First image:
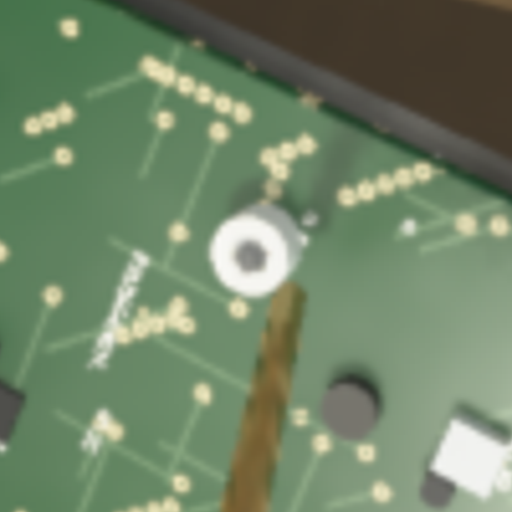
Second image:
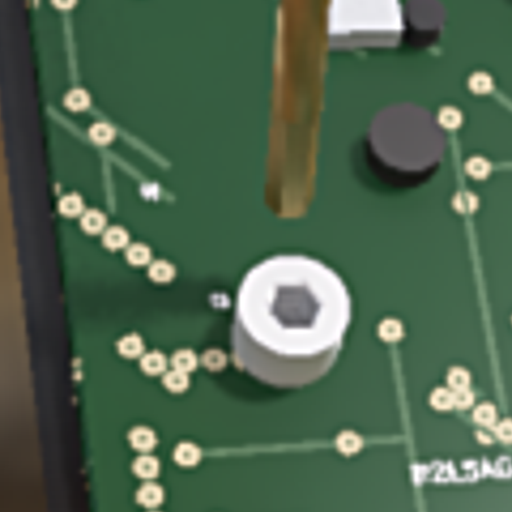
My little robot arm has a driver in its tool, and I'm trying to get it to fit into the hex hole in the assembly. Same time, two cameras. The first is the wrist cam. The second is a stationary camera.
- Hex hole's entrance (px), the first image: (249,256)
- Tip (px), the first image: (289,296)
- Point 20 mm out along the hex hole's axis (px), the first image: (180,322)
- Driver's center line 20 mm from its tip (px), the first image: (270,385)
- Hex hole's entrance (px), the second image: (294,305)
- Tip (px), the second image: (288,202)
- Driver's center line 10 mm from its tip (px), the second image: (296,104)
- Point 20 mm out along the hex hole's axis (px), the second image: (332,162)
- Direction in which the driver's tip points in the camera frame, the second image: [-0.13, 0.57, 0.81]
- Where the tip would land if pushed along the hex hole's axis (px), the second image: (280,233)
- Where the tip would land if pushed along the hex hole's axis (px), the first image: (302,282)

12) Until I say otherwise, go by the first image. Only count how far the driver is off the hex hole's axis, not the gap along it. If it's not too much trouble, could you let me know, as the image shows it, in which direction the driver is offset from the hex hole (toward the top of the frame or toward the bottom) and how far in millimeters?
Toward the bottom of the frame, 2 mm

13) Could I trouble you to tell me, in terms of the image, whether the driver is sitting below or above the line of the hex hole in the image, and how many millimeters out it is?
Below, 2 mm

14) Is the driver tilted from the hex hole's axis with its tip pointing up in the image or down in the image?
Up

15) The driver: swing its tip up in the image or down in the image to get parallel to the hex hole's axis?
Down

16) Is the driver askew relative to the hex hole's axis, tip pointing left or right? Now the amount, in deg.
12° left

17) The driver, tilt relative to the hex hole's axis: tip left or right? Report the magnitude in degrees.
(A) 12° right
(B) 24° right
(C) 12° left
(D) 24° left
C

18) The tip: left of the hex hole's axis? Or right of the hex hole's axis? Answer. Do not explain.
Right

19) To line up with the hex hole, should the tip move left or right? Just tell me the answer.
Left

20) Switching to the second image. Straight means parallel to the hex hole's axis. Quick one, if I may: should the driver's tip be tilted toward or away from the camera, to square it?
Away

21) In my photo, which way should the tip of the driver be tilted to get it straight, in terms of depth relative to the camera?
Away from the camera

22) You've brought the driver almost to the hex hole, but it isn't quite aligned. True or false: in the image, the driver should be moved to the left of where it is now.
False
